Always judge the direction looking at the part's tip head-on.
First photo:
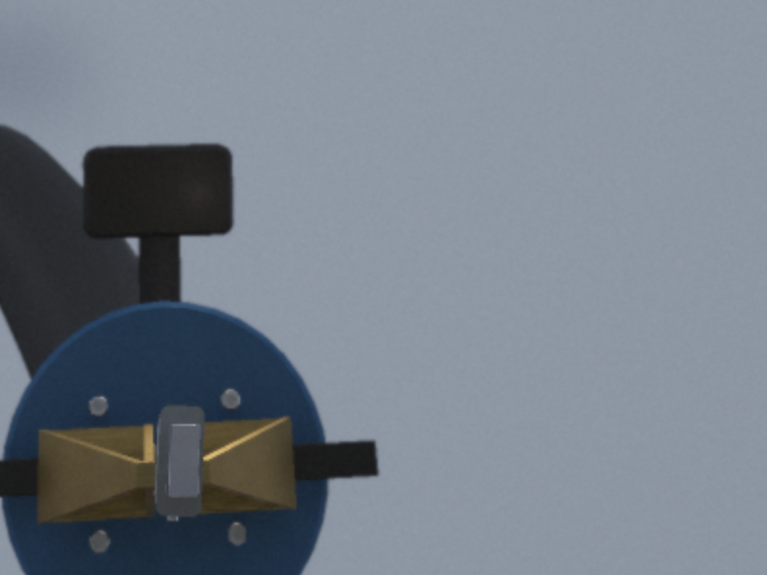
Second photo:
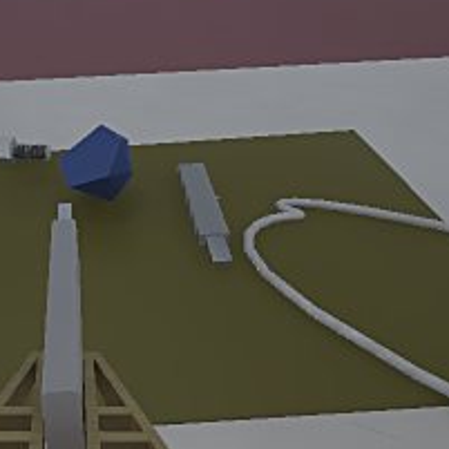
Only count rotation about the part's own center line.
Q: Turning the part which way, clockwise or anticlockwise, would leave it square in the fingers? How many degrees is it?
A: anticlockwise, 5°

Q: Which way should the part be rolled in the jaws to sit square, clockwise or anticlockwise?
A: anticlockwise
